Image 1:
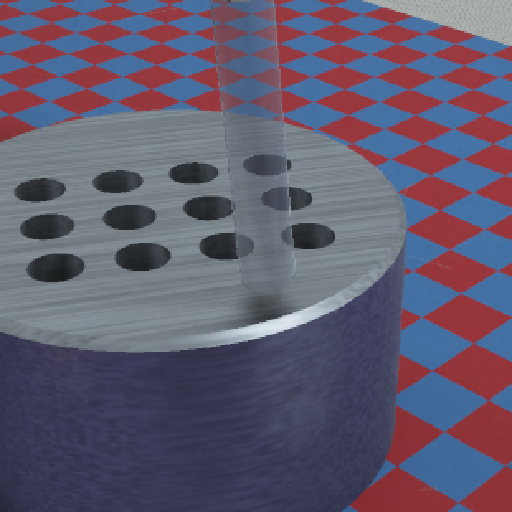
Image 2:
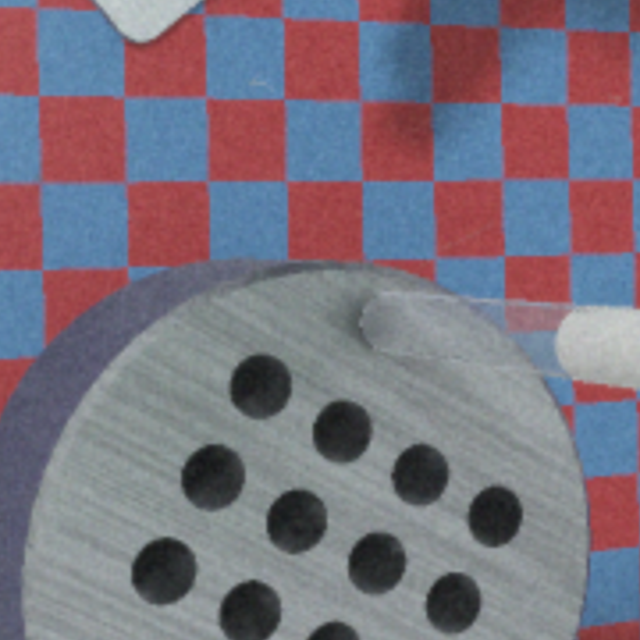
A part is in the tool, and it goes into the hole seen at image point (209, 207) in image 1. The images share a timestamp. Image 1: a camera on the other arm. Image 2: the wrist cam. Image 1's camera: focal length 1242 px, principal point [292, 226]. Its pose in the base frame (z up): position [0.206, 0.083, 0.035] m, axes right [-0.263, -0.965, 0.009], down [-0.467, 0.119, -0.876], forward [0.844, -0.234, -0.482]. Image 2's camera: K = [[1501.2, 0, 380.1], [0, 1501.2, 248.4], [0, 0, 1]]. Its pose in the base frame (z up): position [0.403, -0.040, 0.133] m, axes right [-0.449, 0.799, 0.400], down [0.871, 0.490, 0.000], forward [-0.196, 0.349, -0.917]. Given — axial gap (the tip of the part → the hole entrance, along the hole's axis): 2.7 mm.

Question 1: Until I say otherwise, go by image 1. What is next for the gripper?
Swing the part's rear end 4 deg right and 3 deg away from the camera, pivoting on its tip. Shift the part 0.97 cm left and 2.98 cm away from the camera. Then slide it straight in.
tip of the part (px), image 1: [268, 280]
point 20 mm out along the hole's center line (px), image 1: [206, 104]
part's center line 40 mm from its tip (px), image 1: [246, 47]
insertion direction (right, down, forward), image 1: [-0.01, 0.88, 0.48]
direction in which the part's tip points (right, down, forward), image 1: [0.07, 0.84, 0.53]
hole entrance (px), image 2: [297, 521]
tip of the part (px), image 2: [385, 321]
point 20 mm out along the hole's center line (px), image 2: [350, 546]
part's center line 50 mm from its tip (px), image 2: [594, 344]
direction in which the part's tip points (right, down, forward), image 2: [-0.49, -0.01, 0.87]
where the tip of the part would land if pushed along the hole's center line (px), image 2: [378, 321]
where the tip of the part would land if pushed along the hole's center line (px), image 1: [268, 294]
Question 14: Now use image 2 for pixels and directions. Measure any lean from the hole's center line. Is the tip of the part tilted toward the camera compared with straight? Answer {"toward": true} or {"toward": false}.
{"toward": true}
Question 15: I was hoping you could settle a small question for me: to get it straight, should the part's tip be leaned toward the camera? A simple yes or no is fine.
No
